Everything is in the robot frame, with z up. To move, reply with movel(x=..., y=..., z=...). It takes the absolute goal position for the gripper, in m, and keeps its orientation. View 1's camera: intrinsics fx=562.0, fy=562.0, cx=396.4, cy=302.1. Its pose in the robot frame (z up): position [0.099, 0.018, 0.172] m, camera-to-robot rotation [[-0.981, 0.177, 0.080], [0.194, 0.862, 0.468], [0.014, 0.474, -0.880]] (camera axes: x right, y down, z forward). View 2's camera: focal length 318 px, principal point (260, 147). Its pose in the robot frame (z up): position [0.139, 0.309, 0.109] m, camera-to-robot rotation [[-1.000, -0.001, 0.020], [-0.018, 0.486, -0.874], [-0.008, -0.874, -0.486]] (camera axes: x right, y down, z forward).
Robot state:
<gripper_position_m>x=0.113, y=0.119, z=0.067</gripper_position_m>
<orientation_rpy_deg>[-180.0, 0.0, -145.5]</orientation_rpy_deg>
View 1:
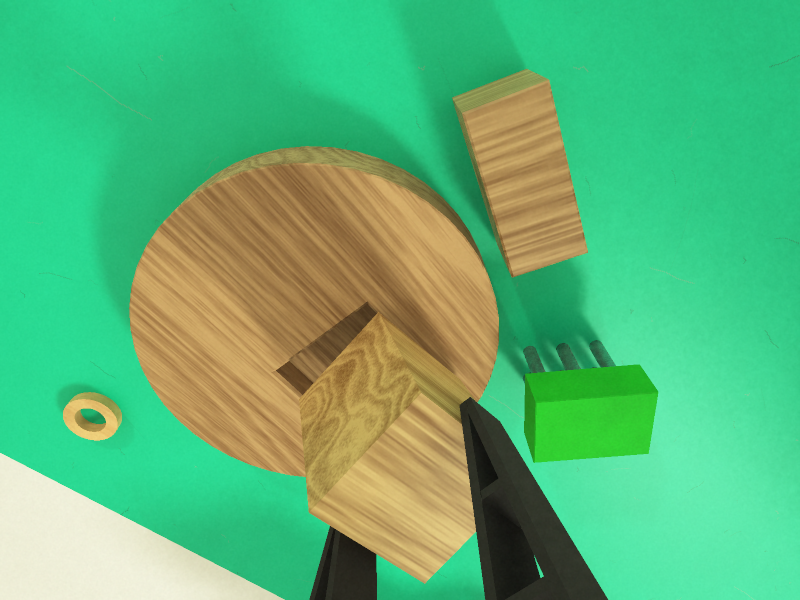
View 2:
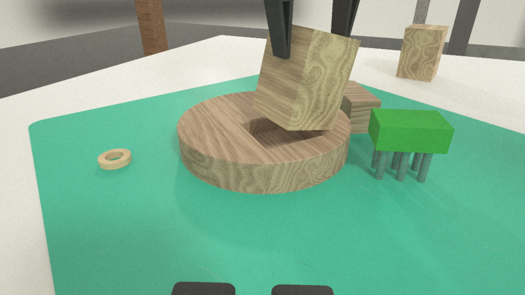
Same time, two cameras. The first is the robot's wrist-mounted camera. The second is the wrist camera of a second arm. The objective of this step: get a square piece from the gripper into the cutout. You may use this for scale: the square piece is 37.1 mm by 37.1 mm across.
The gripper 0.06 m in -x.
movel(x=0.053, y=0.119, z=0.067)
